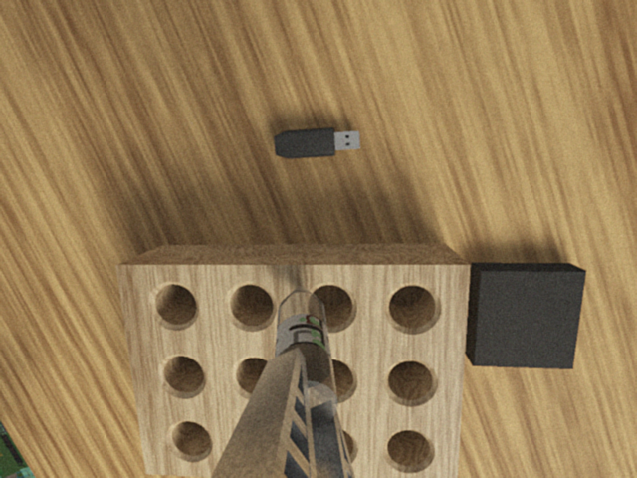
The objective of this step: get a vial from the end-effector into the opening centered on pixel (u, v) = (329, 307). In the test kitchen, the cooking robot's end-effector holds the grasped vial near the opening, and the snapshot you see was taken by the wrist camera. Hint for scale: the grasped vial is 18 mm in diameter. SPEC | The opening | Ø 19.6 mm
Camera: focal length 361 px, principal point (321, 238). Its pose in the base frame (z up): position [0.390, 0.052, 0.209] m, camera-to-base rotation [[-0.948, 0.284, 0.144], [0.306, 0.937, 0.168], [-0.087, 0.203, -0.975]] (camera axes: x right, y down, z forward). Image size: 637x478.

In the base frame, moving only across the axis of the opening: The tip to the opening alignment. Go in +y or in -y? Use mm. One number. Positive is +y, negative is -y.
12

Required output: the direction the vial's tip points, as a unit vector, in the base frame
[0.09, -0.23, -0.97]

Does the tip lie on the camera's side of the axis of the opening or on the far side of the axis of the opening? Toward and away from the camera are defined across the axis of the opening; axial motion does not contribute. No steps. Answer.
camera's side

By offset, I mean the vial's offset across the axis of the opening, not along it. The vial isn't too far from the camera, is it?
No, it isn't.

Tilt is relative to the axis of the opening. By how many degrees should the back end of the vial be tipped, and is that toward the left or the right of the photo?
11.7°, toward the left.

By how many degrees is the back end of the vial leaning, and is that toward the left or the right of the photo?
11.7°, toward the right.

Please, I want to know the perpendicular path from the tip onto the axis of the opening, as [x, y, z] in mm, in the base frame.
[-9.1, 11.7, 0.0]

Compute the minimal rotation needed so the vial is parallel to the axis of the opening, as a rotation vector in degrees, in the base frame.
[14, 5, 0]

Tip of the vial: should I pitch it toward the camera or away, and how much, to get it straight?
Away, 8.7°

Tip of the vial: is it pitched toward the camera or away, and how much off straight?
Toward, 8.7°
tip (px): (300, 290)
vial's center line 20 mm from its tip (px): (301, 318)
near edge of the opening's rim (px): (336, 287)
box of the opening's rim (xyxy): [307, 286, 352, 328]
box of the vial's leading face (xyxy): [295, 285, 306, 294]
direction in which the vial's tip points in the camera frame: [-0.07, -0.39, 0.92]
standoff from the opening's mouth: 2 mm
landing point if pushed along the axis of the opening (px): (301, 288)
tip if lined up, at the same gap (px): (329, 309)
